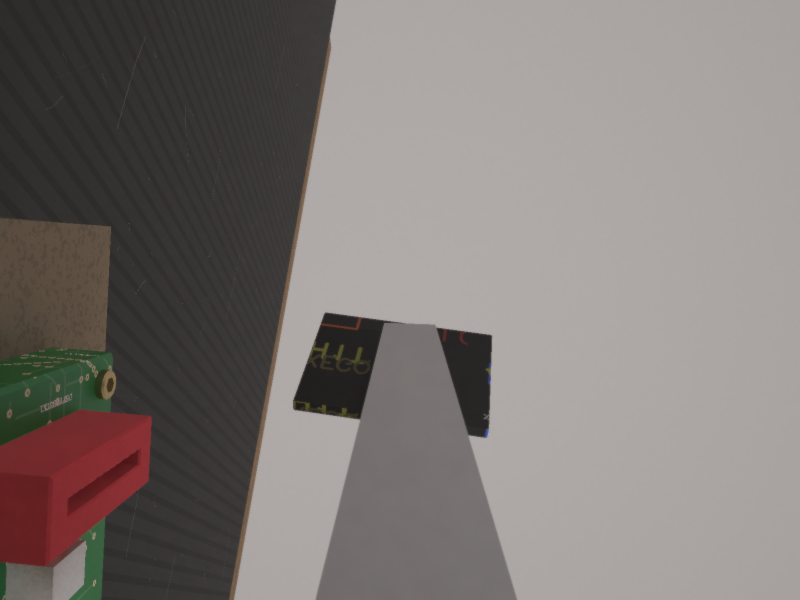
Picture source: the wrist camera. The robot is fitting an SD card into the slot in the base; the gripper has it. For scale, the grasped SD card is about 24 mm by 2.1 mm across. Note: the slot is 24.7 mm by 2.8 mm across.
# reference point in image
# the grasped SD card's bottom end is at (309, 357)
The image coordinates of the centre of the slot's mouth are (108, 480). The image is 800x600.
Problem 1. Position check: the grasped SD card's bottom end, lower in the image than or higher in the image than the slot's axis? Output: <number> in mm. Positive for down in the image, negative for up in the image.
-23

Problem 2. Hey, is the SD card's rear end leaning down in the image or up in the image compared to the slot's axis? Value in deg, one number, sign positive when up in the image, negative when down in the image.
-3.1

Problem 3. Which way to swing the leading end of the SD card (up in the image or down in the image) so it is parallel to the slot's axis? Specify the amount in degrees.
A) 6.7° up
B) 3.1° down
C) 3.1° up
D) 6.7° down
B

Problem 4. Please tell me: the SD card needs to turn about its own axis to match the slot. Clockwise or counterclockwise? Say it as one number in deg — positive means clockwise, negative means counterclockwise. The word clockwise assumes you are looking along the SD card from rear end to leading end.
32.1

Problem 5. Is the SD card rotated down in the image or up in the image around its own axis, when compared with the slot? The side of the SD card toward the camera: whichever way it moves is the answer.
Down

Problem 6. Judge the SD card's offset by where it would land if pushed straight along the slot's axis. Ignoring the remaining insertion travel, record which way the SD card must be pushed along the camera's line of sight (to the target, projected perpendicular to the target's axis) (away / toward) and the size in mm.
Toward, 7 mm

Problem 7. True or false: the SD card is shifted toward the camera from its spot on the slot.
False

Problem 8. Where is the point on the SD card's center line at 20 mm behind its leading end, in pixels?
(421, 373)

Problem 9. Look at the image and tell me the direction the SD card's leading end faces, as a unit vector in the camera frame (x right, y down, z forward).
[-0.99, -0.13, 0.06]

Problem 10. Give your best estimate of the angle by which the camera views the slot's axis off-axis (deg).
67.1

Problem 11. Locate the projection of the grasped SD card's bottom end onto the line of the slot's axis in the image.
(287, 497)

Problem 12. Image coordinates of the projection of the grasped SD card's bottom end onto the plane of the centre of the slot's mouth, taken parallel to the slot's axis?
(147, 343)
